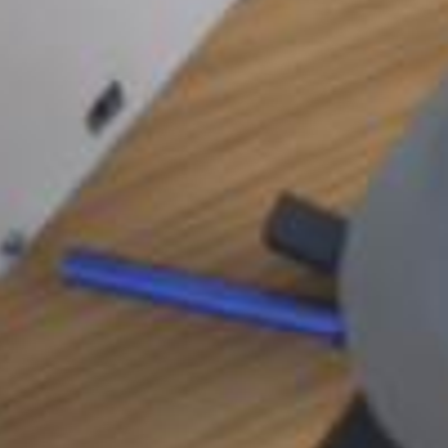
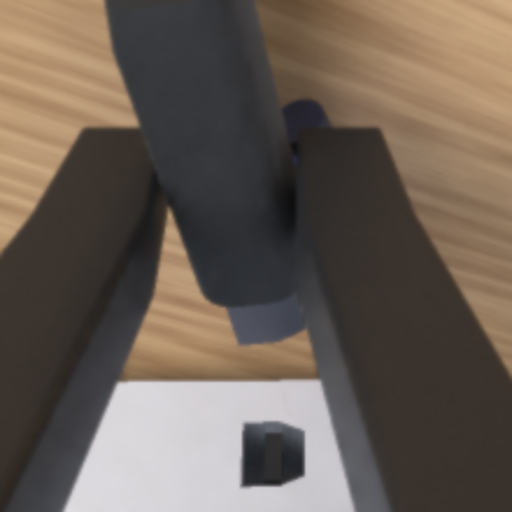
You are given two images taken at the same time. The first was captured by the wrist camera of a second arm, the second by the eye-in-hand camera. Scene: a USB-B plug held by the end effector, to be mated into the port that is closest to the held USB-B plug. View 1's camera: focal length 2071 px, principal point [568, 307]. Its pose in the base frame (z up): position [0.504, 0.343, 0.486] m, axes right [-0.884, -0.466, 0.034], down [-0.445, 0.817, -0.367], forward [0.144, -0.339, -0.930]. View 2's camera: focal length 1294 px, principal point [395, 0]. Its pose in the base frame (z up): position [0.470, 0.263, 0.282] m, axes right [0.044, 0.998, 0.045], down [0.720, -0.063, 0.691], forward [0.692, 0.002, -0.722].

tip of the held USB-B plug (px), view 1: [273, 220]
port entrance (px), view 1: [104, 109]
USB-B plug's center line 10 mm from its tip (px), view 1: [333, 246]
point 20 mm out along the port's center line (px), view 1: [209, 178]
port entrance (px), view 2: [273, 453]
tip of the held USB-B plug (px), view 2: [273, 312]
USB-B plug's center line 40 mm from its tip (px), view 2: [199, 67]
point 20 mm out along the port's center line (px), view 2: [273, 370]
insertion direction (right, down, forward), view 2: [-0.06, 0.72, 0.69]
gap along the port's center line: 31.9 mm
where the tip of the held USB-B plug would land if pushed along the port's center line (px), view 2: [273, 451]
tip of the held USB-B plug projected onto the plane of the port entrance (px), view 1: [105, 110]
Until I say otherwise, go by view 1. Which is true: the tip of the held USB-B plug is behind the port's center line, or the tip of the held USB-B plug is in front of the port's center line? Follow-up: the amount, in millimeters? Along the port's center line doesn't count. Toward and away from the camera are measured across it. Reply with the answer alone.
behind, 0.3 mm
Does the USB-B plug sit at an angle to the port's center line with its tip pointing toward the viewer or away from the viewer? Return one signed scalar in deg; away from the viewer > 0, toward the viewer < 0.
-2
